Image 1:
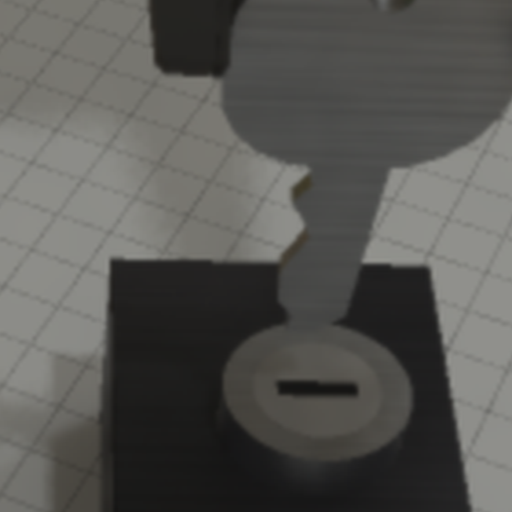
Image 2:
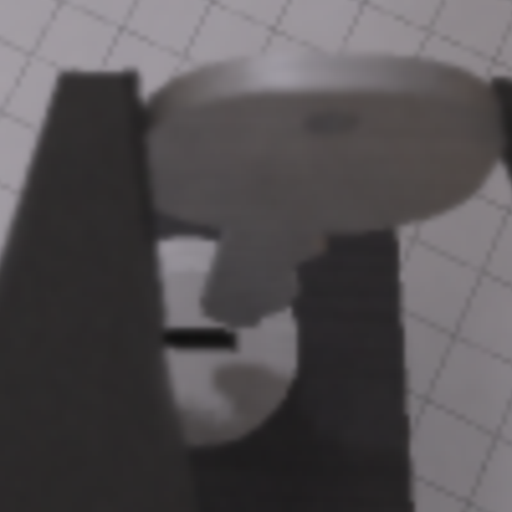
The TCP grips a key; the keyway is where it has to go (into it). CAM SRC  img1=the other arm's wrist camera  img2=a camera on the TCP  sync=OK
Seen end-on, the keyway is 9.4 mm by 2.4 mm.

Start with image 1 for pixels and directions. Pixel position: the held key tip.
(299, 325)
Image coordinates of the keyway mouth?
(317, 389)
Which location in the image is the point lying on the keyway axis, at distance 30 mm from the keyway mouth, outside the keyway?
(362, 182)
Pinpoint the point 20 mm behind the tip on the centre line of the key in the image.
(332, 203)
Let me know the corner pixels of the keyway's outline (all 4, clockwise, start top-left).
(276, 380), (356, 382), (358, 397), (277, 395)
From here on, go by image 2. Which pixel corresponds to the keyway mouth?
(192, 338)
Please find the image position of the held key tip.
(242, 318)
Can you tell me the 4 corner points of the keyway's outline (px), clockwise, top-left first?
(148, 325), (237, 329), (237, 352), (148, 348)
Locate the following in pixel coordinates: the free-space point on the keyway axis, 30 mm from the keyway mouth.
(233, 285)
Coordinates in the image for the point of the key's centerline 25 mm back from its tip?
(281, 223)
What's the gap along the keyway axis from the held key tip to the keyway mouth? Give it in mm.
10.6 mm
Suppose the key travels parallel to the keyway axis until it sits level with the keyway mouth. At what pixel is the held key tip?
(227, 335)
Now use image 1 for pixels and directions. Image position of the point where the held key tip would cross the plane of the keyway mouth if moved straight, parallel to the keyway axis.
(286, 392)
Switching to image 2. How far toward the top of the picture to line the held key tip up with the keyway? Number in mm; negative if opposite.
-0.4
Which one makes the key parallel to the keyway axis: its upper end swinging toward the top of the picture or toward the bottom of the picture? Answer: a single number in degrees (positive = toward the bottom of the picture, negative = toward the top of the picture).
9
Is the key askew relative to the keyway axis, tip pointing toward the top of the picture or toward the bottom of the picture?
down
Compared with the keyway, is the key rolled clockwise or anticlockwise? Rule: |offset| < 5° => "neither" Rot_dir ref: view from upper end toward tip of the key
neither
